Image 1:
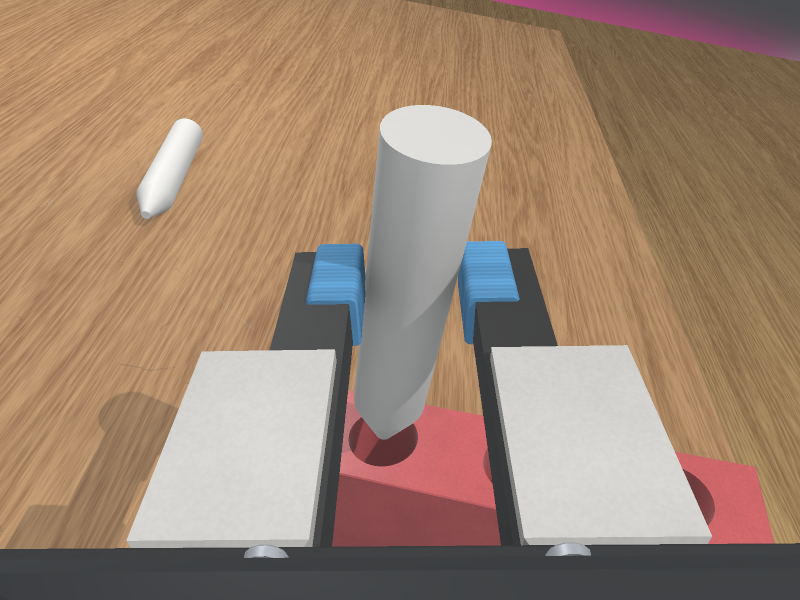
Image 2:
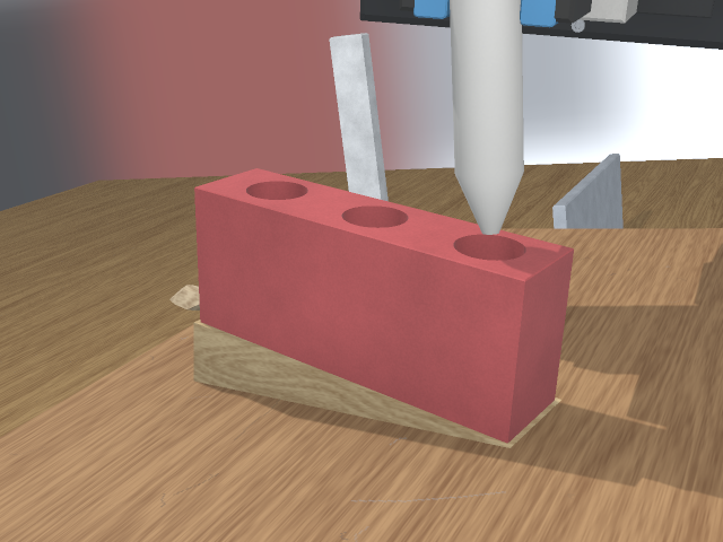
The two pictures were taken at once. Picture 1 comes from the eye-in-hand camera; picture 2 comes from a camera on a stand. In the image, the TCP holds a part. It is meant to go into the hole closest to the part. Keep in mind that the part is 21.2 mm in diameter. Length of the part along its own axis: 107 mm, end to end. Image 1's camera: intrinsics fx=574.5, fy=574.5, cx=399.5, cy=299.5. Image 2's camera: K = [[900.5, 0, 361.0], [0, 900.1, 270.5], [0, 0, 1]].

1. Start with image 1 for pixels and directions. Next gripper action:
Tilt the part's tail end 7° left and 8° away from the camera, pivoting on its leading end. Shift the part 1.4 mm away from the camera. Then slide it straight in.
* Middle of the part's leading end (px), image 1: [383, 432]
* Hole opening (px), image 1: [383, 437]
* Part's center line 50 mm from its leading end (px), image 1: [401, 330]
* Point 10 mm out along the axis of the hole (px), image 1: [381, 416]
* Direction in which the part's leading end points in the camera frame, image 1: [-0.11, 0.69, 0.72]
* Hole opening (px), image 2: [489, 247]
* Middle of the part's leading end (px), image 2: [490, 233]
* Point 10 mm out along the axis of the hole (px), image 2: [492, 216]
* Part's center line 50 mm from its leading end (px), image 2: [487, 70]
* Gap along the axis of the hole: 4.1 mm
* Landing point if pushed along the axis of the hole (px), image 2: [489, 245]
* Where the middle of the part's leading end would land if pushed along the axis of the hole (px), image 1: [384, 440]
